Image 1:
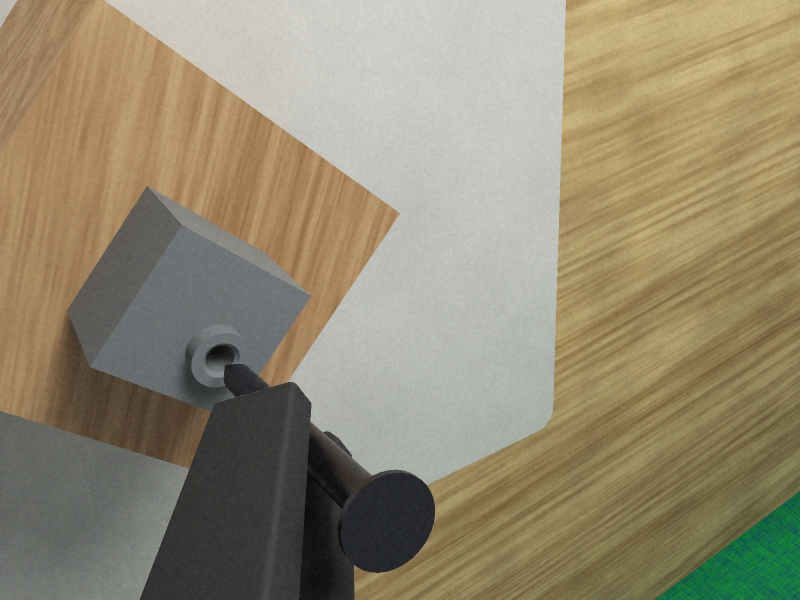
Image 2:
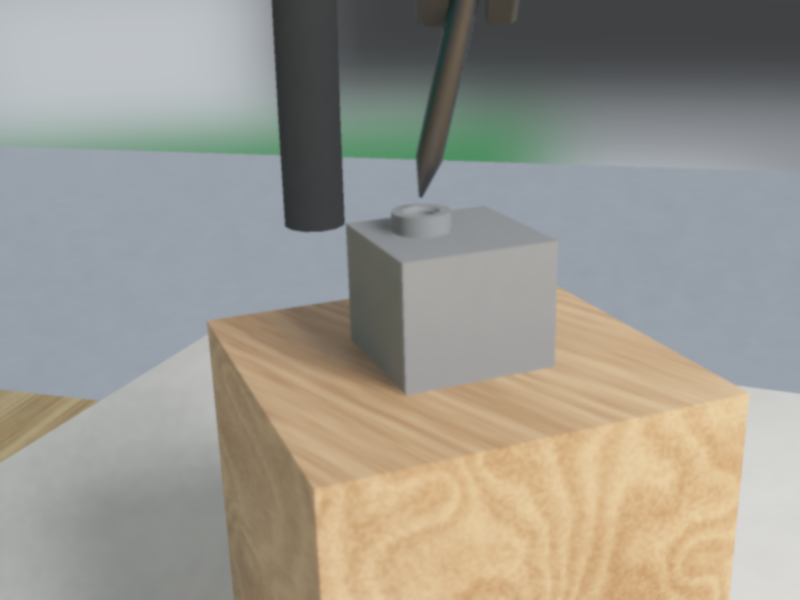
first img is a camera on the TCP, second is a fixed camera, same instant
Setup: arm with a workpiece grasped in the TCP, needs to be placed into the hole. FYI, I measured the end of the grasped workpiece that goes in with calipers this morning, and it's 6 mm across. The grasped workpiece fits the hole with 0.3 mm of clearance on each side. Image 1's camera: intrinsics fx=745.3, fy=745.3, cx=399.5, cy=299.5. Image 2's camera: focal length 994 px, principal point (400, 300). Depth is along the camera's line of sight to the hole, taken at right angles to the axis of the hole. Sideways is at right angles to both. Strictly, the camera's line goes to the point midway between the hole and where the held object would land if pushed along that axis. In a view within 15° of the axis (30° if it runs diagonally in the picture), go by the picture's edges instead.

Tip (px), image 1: (226, 366)
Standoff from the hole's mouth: 3.0 mm
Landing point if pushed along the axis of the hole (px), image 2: (420, 210)
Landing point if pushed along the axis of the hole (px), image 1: (222, 360)
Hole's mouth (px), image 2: (421, 210)
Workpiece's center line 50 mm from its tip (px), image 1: (311, 448)
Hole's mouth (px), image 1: (221, 360)
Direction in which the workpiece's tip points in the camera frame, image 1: [-0.47, -0.17, 0.87]
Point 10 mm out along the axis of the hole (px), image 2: (420, 165)
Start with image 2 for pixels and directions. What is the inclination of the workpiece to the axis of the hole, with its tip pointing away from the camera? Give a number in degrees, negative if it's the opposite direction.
5
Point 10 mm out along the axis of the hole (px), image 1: (237, 382)
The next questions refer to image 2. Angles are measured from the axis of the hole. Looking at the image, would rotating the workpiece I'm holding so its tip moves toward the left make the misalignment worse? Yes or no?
Yes
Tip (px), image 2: (420, 197)
